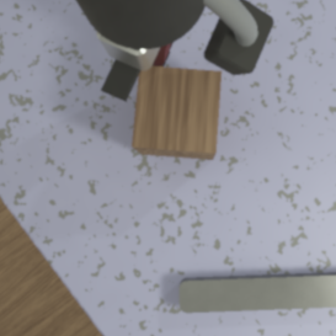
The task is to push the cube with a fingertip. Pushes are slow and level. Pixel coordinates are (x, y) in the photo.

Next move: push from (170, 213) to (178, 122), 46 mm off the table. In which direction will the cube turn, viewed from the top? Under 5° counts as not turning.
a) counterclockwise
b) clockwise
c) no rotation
c
